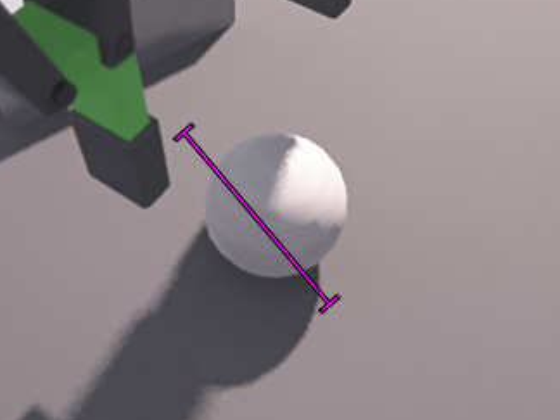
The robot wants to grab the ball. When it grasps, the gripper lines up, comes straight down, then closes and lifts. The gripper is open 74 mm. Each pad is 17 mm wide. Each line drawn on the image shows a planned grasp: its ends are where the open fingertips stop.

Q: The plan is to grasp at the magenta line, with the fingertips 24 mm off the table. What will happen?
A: It's held firmly, and lifts cleanly.
